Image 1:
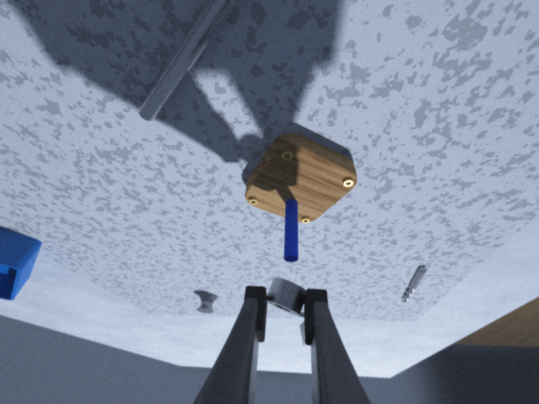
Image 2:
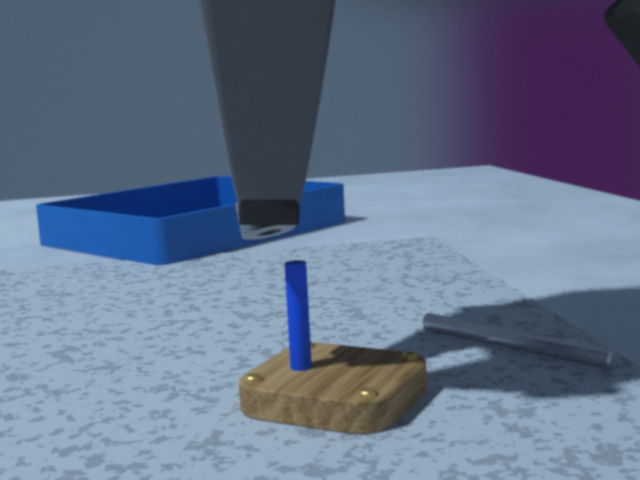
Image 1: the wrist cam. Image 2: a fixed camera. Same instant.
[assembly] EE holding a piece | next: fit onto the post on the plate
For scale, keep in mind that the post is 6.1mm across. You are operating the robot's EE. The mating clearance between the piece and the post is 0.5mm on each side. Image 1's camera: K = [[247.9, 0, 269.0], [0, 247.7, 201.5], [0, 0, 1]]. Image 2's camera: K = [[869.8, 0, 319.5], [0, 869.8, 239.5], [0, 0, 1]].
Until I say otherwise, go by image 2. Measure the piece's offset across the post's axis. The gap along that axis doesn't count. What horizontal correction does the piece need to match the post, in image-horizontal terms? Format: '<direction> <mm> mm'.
right 6.6 mm
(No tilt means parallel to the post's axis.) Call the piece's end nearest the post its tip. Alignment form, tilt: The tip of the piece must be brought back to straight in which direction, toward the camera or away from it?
The tip must be brought back 20° away from the camera.
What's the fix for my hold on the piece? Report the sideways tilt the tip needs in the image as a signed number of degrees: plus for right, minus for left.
-9°
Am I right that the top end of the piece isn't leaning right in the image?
Yes
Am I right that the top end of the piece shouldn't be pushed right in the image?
No
